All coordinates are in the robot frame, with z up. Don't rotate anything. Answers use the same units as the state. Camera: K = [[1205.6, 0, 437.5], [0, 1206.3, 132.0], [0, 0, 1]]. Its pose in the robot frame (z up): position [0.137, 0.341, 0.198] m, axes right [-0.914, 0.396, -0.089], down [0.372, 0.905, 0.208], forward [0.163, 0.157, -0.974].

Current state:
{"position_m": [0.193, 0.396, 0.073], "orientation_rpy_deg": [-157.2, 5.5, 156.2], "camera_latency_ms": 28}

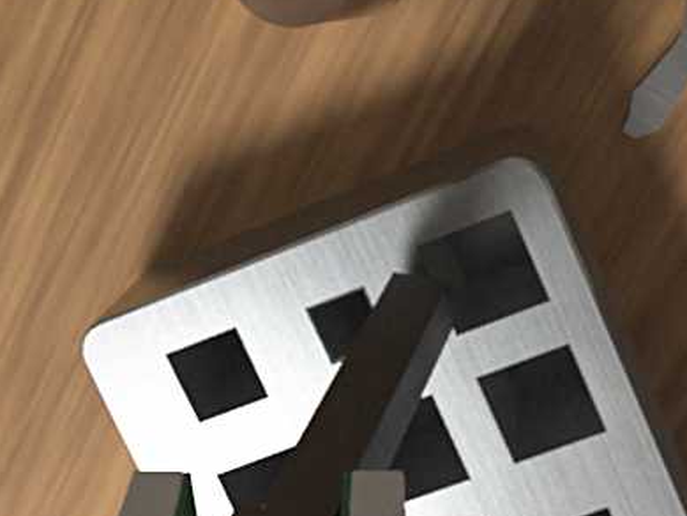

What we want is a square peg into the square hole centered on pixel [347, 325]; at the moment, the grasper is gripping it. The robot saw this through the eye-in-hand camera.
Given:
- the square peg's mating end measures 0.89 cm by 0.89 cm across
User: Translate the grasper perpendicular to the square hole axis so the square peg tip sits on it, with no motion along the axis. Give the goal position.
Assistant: [0.206, 0.396, 0.073]
